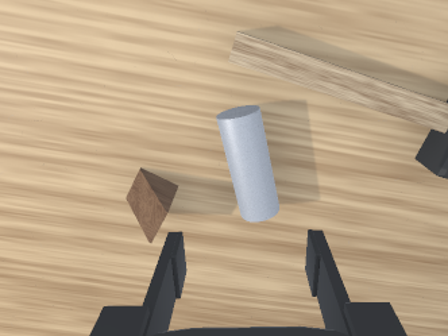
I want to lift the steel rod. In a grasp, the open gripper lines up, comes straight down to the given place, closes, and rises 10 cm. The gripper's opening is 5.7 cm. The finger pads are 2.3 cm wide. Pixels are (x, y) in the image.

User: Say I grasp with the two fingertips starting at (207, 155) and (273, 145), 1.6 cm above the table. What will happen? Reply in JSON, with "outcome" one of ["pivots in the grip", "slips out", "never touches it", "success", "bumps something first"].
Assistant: {"outcome": "success"}
